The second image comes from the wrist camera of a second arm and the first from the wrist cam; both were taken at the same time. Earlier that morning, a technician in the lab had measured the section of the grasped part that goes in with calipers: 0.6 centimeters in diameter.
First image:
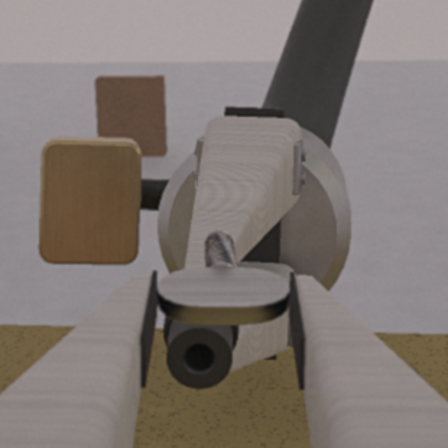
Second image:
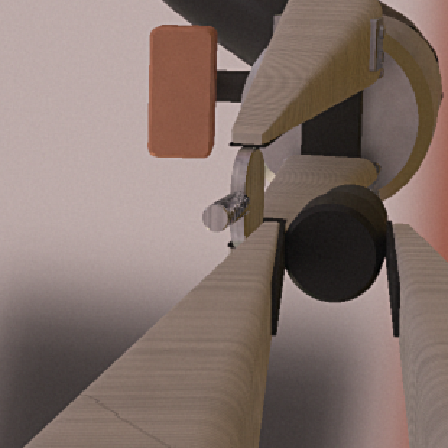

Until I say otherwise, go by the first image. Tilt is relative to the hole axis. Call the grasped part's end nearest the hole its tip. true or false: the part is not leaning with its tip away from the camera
true
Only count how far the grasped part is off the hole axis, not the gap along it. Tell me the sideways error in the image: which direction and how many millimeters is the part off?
Right, 3.0 mm
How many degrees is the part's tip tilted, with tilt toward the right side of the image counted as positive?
-2°
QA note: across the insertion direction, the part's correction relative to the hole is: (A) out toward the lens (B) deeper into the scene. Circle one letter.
B
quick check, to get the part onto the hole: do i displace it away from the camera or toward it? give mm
away from the camera, 29.8 mm
